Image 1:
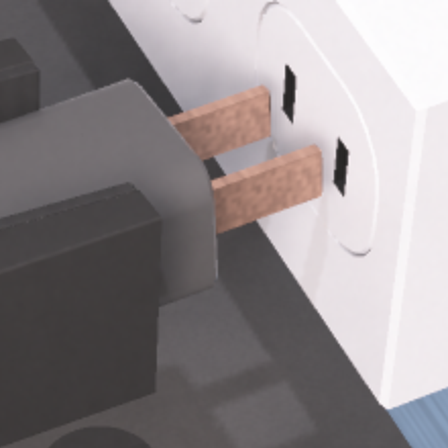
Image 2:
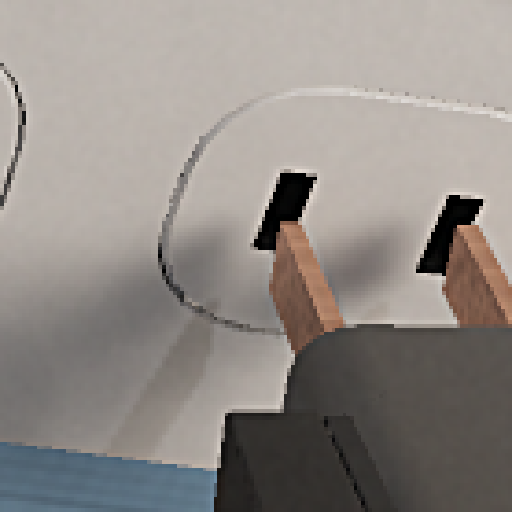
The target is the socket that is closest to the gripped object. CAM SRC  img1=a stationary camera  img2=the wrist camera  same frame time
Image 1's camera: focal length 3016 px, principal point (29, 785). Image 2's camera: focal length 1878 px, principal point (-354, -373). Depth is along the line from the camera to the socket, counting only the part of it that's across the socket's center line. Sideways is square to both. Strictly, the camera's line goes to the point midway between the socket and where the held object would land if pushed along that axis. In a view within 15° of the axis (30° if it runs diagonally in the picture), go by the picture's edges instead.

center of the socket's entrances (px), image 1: (315, 130)
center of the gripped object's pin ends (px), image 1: (294, 139)
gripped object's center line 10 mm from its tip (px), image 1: (216, 167)
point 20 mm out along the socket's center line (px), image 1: (157, 186)
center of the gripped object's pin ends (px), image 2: (370, 253)
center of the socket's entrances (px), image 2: (366, 224)
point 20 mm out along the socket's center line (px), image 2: (470, 442)
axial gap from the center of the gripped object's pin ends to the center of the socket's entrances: 2.4 mm
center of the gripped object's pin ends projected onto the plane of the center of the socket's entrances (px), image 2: (359, 230)
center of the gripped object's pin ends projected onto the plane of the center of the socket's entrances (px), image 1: (313, 132)

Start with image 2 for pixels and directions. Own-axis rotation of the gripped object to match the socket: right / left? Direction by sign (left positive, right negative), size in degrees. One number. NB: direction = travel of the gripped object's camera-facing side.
-9

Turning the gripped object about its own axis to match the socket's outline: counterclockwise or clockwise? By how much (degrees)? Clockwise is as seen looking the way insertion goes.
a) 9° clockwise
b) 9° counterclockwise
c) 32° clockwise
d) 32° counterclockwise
a

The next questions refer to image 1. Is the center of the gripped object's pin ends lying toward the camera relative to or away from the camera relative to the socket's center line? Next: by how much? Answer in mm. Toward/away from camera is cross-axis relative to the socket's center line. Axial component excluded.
0.7 mm away

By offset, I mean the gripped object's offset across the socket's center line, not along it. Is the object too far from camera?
Yes
